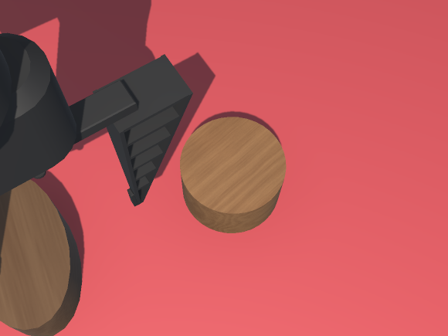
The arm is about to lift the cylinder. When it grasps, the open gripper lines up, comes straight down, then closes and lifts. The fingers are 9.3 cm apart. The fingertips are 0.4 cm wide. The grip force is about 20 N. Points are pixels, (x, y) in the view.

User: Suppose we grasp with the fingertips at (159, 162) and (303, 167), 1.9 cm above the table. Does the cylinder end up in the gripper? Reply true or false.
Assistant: true
